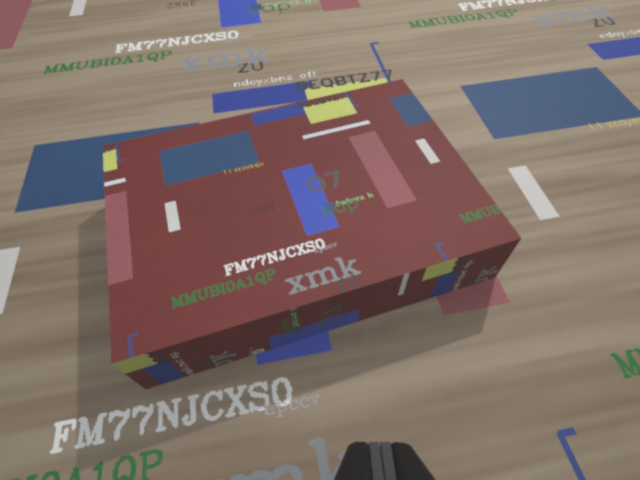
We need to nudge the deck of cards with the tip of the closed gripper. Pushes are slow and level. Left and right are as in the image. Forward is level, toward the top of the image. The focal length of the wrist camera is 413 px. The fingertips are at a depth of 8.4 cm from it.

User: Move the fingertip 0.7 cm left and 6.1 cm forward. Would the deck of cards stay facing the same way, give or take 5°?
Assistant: No

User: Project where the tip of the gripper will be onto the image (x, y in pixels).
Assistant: [338, 214]

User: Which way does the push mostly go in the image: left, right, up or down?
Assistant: up

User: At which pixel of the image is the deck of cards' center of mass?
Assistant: [294, 209]

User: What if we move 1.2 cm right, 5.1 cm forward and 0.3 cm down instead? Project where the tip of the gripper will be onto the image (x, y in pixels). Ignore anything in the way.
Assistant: [406, 249]
